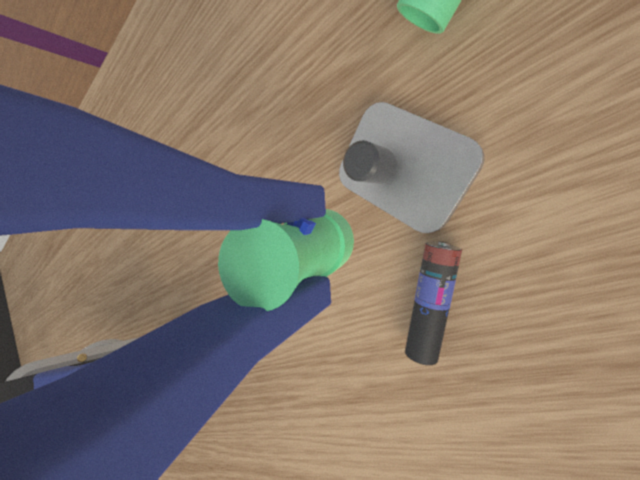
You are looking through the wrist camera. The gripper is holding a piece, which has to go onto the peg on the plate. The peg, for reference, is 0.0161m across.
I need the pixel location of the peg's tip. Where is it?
(358, 160)
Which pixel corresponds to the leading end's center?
(323, 240)
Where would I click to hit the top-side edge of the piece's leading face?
(324, 208)
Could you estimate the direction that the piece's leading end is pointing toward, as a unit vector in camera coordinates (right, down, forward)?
[0.32, -0.12, 0.94]
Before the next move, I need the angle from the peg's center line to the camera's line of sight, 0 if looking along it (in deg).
29
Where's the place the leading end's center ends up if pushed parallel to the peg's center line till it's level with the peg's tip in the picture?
(361, 233)
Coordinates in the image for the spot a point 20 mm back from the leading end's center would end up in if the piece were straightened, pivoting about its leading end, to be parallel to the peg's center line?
(282, 246)
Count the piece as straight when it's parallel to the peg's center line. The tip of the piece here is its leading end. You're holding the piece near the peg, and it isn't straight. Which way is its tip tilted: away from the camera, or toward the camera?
away
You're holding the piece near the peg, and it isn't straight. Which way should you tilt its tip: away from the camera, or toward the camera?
toward
